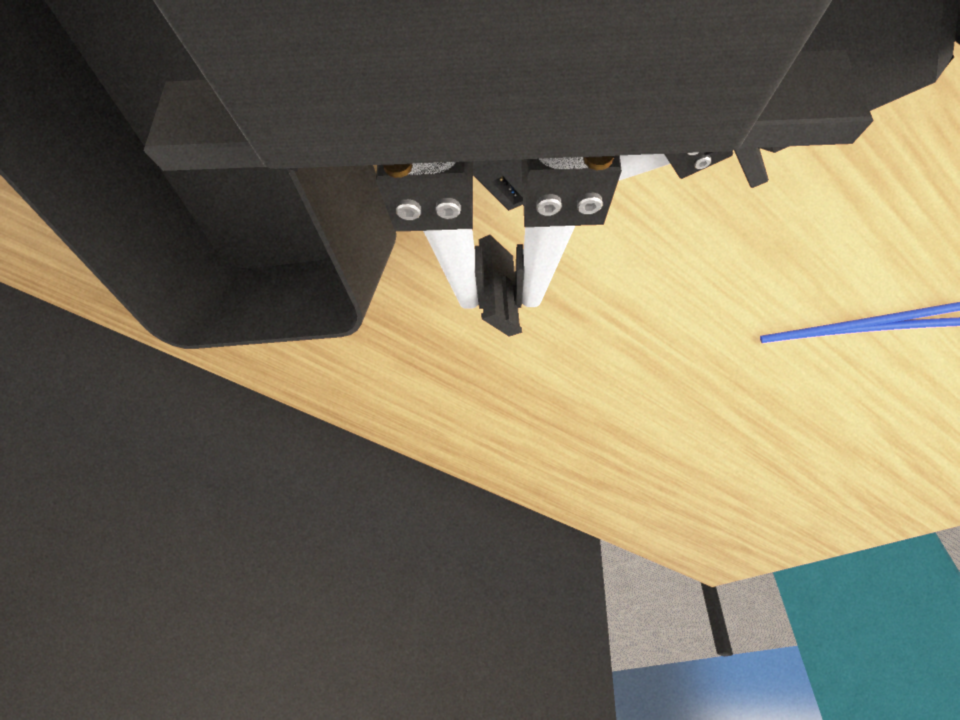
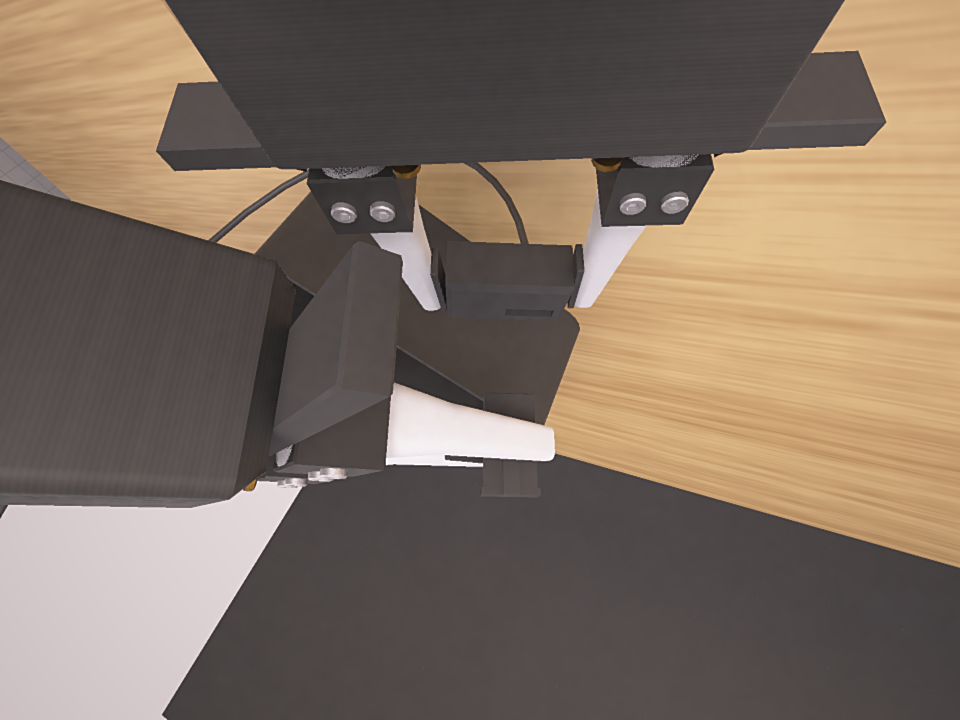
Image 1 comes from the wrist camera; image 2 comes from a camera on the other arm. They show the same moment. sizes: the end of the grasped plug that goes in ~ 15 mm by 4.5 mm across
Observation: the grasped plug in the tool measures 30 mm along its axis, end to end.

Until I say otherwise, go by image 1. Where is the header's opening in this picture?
[508, 191]
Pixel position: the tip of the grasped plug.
[496, 247]
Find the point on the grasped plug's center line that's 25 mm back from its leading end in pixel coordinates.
[501, 313]
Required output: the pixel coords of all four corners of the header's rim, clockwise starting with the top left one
[491, 181], [503, 176], [524, 199], [513, 204]
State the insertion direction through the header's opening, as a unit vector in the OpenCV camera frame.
[-0.01, -0.94, 0.35]
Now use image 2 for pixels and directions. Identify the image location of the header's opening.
[529, 313]
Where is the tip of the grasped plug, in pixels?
[508, 395]
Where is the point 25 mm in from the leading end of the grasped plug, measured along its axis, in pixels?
[509, 479]
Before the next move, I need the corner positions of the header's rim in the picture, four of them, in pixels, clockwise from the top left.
[506, 309], [554, 310], [551, 316], [504, 315]
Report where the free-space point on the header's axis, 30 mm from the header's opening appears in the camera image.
[531, 403]
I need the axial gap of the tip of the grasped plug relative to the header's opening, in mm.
27.1 mm
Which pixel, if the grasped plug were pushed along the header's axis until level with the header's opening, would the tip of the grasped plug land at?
[507, 314]
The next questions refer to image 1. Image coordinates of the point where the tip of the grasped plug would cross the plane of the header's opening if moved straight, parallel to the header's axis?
[495, 181]
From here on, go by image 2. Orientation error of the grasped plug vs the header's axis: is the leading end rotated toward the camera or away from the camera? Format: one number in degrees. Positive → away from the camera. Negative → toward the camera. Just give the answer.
4
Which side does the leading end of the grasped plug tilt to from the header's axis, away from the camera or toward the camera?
Away
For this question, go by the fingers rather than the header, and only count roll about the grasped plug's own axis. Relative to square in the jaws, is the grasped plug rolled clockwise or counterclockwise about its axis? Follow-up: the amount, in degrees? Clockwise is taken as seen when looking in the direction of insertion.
Counterclockwise, 31°
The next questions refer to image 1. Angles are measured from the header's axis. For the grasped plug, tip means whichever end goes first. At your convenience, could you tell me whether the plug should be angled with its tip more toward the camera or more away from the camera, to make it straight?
Toward
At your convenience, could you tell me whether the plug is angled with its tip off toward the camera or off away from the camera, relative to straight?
Away
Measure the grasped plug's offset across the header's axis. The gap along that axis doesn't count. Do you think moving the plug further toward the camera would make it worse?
Yes
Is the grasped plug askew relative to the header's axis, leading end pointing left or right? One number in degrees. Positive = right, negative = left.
-3
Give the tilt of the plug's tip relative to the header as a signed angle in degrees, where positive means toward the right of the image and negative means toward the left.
-3°
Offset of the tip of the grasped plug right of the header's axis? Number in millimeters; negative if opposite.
-4.8
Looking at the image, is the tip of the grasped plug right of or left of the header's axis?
Left
